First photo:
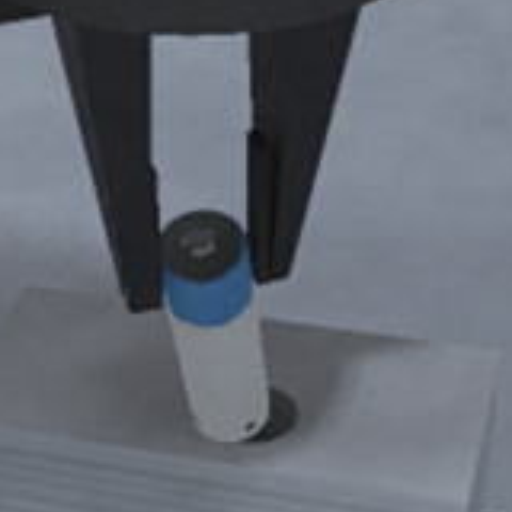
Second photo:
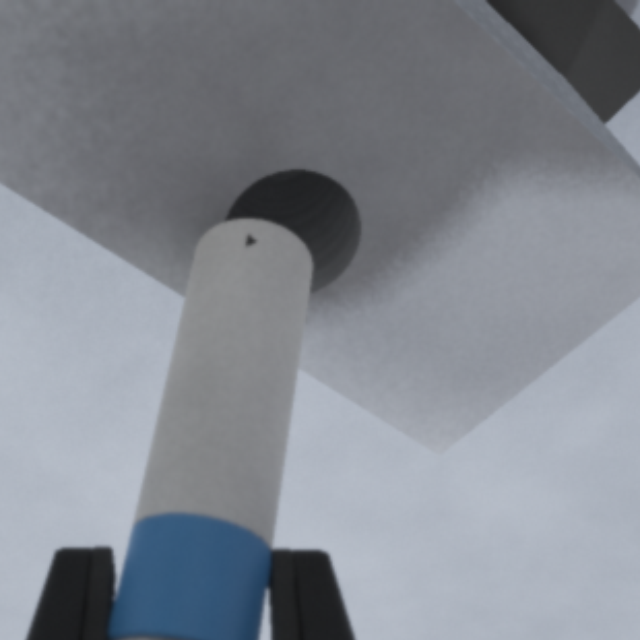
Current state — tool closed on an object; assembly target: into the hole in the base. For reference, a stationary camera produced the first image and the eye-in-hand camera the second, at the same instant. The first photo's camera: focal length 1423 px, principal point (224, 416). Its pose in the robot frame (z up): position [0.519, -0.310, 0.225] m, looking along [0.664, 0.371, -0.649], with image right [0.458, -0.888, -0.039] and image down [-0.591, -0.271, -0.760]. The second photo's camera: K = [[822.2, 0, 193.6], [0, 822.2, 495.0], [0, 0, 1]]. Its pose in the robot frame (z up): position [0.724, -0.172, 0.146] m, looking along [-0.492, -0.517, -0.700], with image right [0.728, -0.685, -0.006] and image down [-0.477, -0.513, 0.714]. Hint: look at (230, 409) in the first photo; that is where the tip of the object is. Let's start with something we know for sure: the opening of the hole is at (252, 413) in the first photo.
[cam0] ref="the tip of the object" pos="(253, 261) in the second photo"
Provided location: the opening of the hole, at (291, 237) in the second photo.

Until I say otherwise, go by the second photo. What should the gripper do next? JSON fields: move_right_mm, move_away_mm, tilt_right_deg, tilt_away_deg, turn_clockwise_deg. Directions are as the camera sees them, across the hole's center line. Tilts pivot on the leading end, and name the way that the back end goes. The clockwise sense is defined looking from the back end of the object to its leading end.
{"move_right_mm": 4.9, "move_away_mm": -0.4, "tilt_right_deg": 12, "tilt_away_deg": -15, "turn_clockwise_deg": 0}

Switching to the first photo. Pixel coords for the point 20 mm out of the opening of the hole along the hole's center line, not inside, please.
(250, 327)

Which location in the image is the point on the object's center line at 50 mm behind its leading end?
(200, 244)

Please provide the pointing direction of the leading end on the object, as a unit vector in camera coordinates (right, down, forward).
[0.10, 0.50, 0.86]

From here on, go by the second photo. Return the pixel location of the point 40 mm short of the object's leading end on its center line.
(197, 564)

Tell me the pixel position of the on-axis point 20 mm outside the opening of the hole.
(305, 330)

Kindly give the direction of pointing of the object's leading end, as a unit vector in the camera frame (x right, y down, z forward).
[0.17, -0.88, 0.45]

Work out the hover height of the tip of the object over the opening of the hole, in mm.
3.6 mm

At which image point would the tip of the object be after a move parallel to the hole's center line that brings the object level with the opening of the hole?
(252, 246)

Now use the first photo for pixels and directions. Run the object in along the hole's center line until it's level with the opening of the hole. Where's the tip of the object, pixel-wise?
(231, 423)
